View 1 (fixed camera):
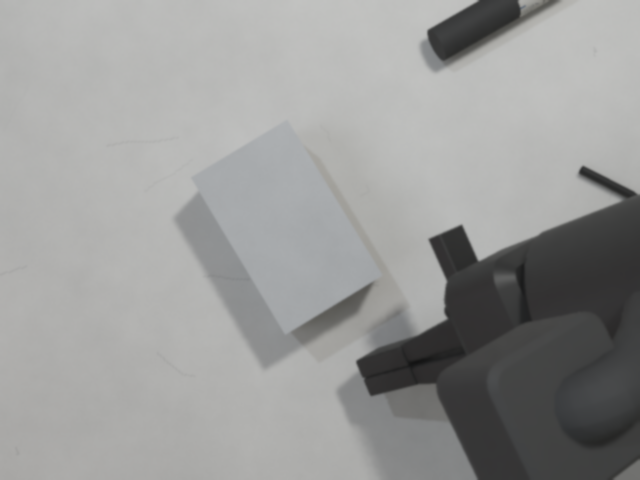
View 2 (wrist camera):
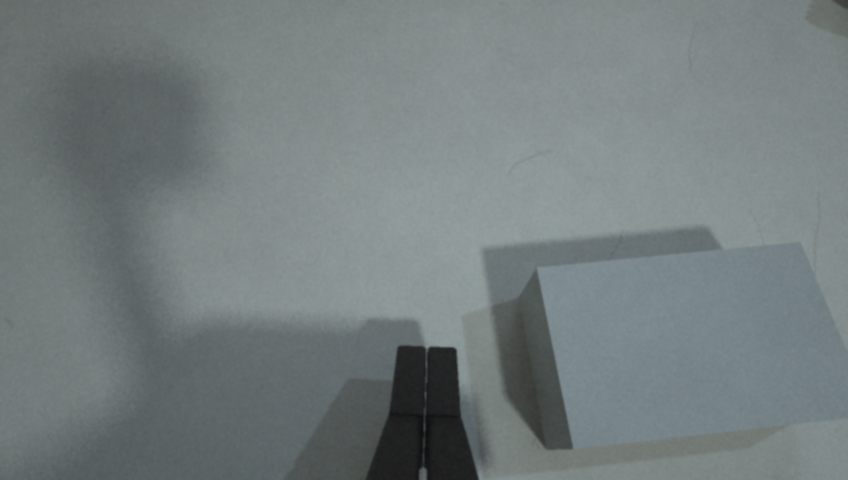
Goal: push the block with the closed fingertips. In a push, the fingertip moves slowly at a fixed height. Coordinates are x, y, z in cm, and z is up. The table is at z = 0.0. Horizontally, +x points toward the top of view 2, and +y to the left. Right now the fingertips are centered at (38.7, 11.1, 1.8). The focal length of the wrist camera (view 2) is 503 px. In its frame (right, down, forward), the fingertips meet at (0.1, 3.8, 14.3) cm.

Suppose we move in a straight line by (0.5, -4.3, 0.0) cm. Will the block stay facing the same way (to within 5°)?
Yes

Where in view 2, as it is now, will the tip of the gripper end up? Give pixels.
(576, 354)

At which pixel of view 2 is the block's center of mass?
(670, 347)

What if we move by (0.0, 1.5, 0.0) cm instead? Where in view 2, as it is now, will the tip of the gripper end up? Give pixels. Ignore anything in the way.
(374, 371)
